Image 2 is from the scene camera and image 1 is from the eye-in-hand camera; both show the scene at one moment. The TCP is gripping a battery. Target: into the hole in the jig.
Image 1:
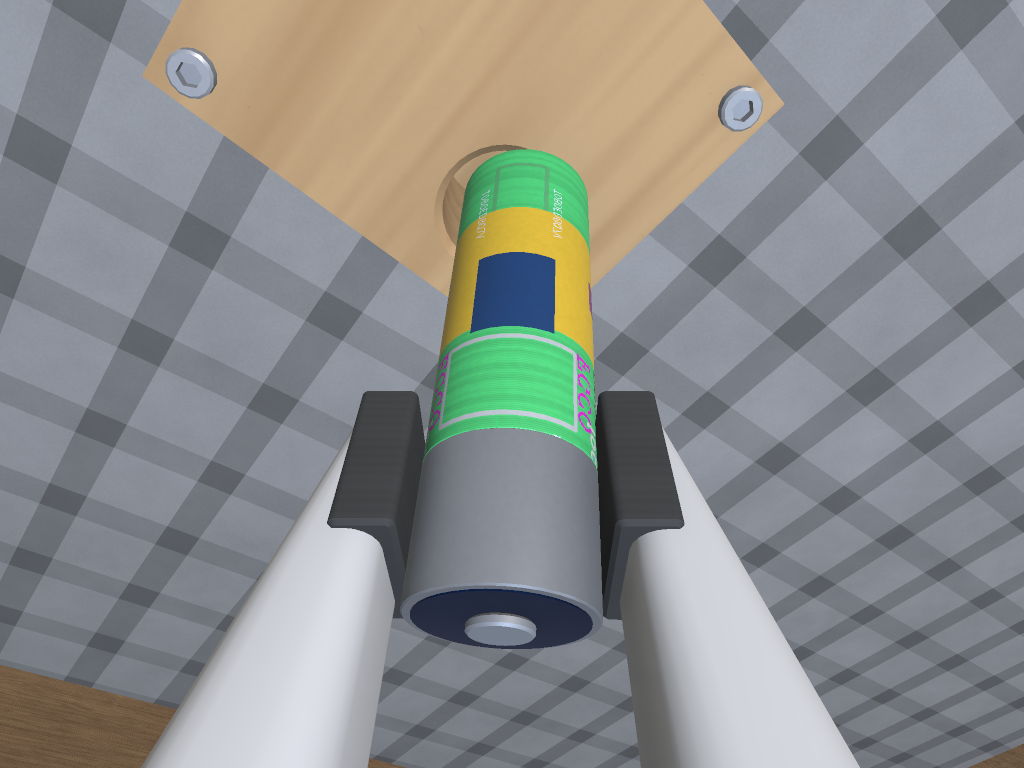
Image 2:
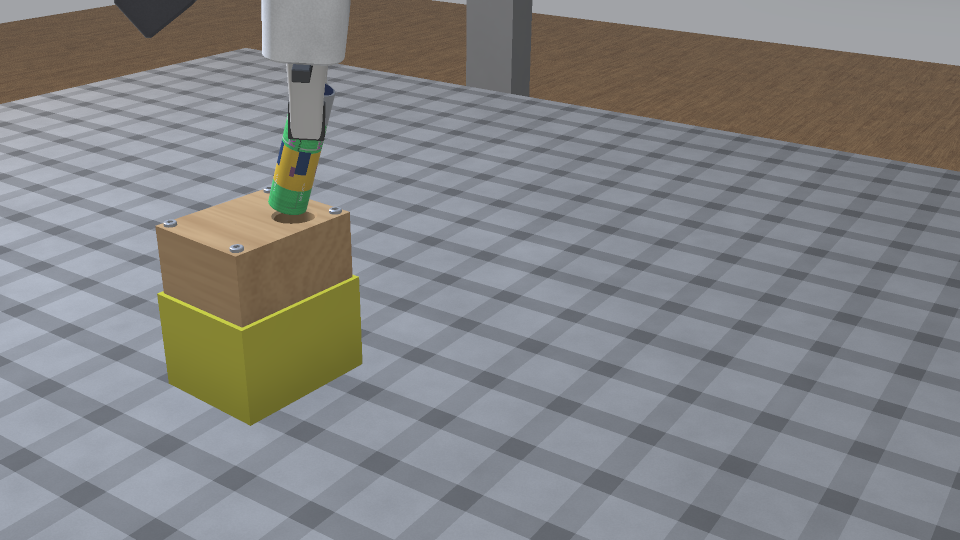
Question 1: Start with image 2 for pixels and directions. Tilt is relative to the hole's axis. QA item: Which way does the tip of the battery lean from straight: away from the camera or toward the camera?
The tip leans 9° away from the camera.
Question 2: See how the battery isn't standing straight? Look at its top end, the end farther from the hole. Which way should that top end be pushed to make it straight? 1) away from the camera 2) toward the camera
1
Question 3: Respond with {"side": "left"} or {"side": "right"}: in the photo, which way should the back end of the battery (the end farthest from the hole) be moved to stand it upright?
{"side": "left"}
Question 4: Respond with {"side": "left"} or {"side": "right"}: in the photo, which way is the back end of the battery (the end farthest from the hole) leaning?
{"side": "right"}
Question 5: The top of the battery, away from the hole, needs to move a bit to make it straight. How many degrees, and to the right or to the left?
15° to the left
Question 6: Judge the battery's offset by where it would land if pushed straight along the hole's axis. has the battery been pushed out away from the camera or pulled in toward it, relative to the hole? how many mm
pushed out away from the camera, 4.0 mm
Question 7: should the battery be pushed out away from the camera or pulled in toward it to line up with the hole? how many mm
pulled in toward the camera, 4.0 mm
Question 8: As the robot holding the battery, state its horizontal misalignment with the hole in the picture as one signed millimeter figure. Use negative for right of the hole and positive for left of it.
+3.3 mm
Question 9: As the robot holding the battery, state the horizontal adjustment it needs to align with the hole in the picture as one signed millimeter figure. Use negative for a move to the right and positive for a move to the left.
-3.3 mm
